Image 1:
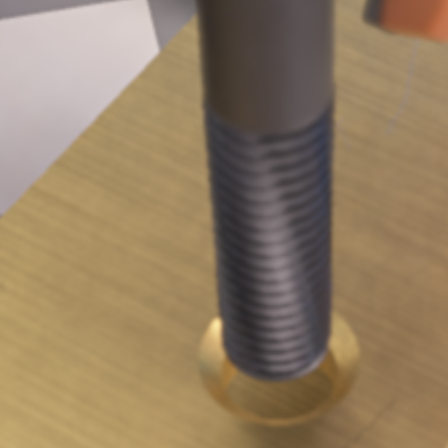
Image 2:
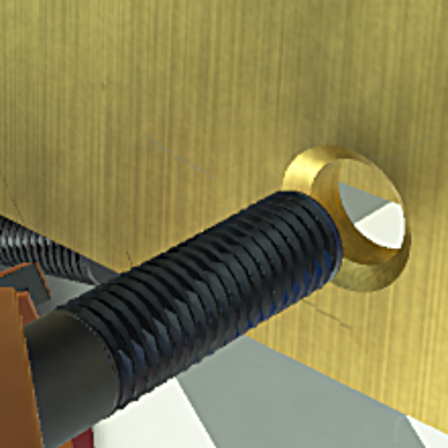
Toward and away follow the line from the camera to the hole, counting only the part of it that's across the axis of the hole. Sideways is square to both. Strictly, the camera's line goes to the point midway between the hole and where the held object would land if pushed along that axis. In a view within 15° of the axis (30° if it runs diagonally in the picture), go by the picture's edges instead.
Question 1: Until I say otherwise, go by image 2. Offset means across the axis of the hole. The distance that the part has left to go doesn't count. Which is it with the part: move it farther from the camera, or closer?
Move it closer to the camera, 1 mm.
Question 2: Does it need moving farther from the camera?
No.
